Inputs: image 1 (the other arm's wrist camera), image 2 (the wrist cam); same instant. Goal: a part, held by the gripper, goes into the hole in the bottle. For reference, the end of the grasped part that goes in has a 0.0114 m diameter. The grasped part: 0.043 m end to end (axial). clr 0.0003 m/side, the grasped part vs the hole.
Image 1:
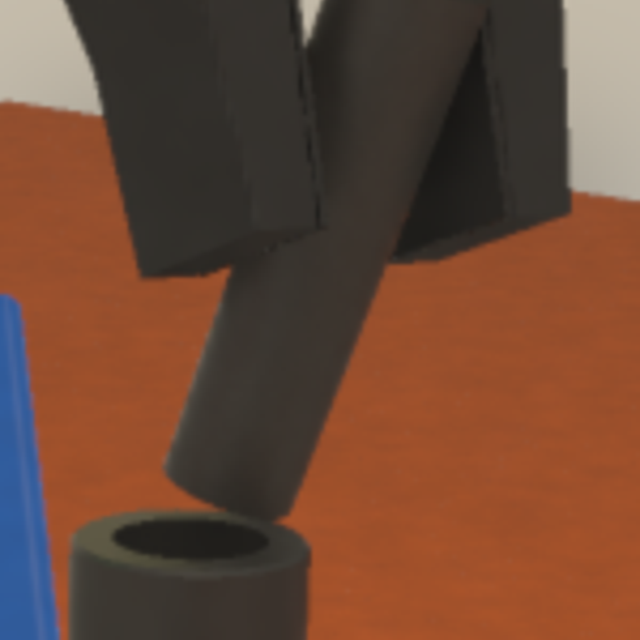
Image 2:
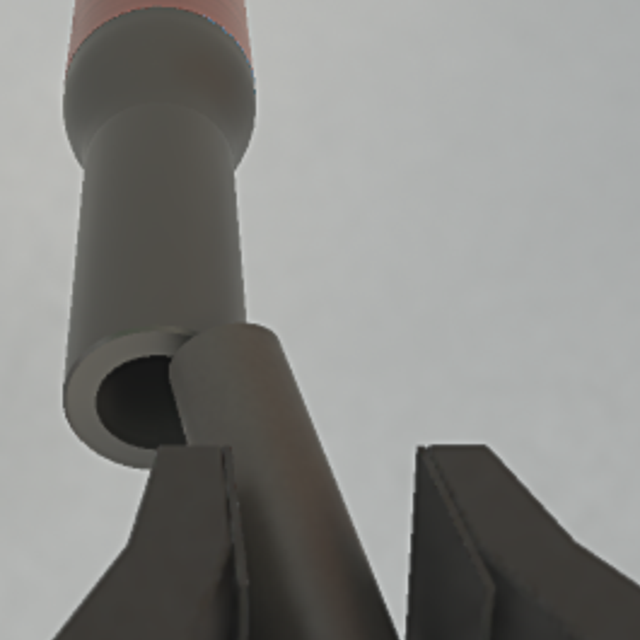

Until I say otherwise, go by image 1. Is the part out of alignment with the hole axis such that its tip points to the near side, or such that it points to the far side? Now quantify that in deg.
5 degrees to the far side

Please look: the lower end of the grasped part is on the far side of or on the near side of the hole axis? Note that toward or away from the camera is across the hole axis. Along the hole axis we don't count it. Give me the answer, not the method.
Far side

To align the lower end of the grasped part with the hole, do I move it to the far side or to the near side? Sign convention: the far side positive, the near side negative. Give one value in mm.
-8.7

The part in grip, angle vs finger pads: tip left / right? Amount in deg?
13 degrees left

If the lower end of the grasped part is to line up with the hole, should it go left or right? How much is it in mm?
2.8 mm left

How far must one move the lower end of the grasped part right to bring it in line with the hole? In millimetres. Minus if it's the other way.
-2.8
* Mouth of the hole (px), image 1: (190, 538)
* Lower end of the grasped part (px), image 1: (227, 488)
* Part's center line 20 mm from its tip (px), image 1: (311, 257)
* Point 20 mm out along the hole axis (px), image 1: (197, 281)
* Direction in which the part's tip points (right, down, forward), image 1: [-0.31, 0.91, 0.28]
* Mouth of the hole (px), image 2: (157, 403)
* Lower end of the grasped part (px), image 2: (225, 361)
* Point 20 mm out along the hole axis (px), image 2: (156, 558)
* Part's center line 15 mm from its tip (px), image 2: (270, 495)
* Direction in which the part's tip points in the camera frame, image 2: [-0.22, -0.74, 0.63]
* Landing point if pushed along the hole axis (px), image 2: (224, 349)
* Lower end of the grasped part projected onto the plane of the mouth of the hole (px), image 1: (226, 510)

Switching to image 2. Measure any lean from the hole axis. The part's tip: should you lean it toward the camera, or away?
away

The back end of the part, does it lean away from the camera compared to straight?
Yes
